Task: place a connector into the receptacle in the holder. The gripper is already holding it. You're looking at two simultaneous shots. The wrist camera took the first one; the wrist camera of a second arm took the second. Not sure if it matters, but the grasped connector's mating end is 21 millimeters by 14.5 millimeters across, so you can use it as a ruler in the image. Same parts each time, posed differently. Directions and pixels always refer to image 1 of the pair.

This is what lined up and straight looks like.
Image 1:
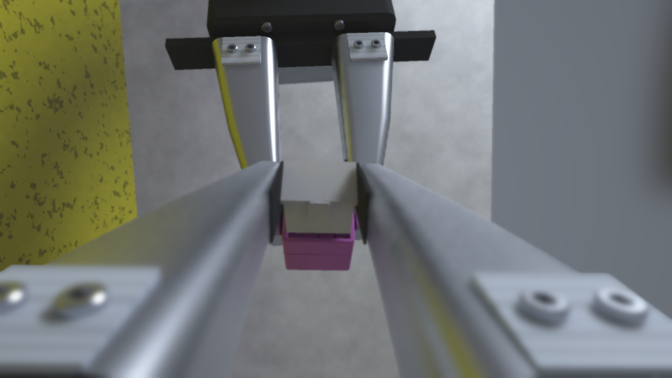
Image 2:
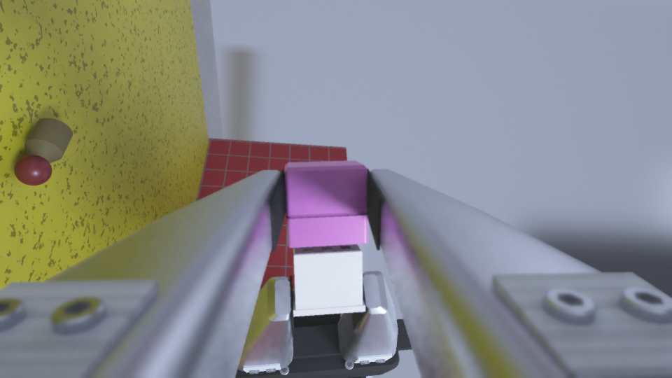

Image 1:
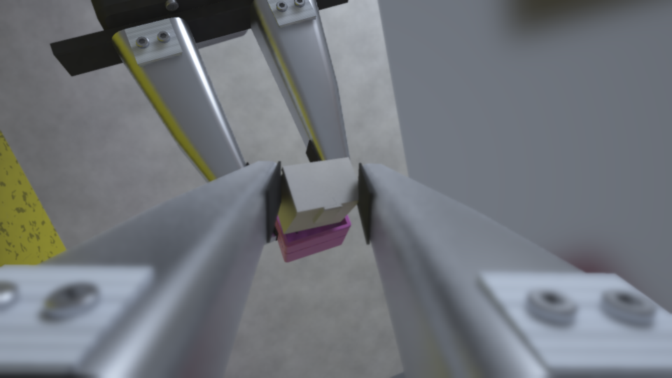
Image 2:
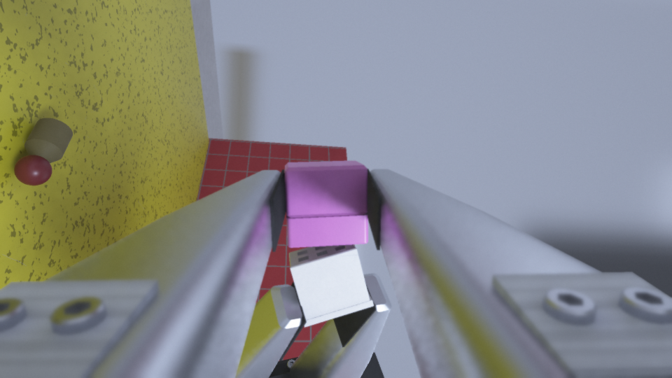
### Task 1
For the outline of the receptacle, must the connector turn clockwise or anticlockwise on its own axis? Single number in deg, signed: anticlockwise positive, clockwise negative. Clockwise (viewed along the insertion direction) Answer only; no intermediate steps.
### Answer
1
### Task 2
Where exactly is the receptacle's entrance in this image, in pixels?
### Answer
(311, 213)
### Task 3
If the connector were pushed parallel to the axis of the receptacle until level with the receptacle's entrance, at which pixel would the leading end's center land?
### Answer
(305, 212)

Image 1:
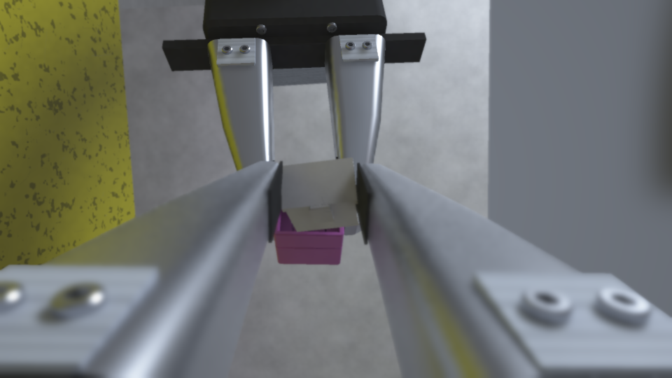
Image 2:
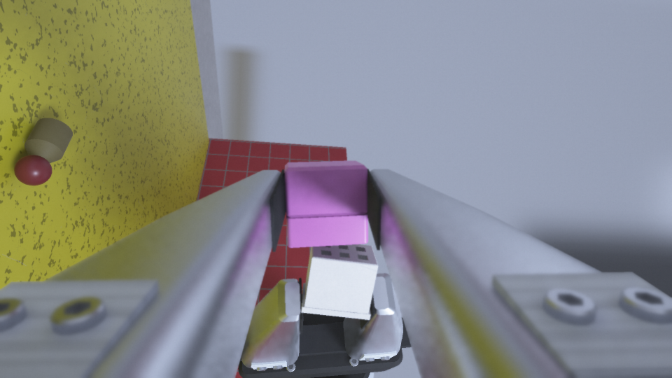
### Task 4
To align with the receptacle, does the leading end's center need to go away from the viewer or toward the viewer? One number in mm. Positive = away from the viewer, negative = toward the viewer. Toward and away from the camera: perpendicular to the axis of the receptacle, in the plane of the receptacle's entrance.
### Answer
1.7
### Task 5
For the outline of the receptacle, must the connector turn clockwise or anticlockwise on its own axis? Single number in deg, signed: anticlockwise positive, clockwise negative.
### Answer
-3
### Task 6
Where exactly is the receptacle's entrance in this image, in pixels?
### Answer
(309, 213)
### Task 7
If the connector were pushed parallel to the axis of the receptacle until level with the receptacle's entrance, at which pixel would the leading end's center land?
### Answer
(326, 217)

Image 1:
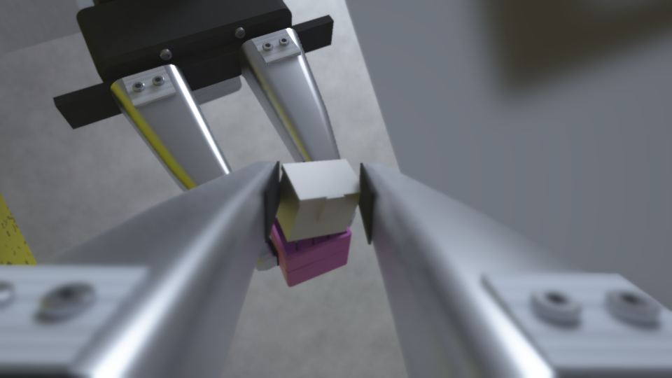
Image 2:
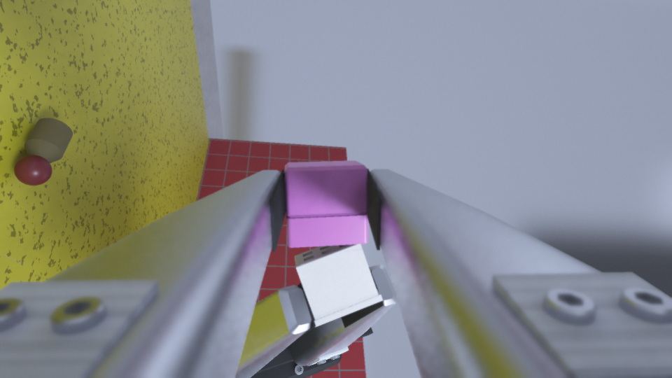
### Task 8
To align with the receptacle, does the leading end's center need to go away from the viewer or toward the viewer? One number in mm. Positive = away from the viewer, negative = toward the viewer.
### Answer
0.1
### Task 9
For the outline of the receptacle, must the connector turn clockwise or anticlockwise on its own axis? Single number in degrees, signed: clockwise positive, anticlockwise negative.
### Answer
-1
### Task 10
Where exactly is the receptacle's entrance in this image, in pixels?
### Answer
(309, 225)
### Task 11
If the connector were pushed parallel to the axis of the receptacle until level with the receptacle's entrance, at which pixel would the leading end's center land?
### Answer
(309, 226)
